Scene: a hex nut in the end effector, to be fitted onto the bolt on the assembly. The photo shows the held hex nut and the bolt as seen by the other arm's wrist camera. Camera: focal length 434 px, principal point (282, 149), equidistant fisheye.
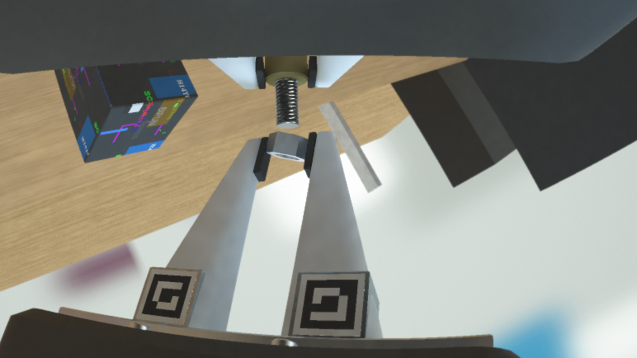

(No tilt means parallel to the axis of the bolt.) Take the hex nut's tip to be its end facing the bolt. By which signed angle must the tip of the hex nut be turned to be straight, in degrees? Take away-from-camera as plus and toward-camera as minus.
+4.1°

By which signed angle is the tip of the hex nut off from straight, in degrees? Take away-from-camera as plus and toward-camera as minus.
-4.1°

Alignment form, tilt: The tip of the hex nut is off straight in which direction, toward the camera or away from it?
The tip is off straight by 4.1° toward the camera.

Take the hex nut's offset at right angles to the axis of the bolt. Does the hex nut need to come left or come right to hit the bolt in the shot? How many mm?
Left, 1.0 mm

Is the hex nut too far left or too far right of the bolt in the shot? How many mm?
Right, 1.0 mm

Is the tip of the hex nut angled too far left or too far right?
Too far right
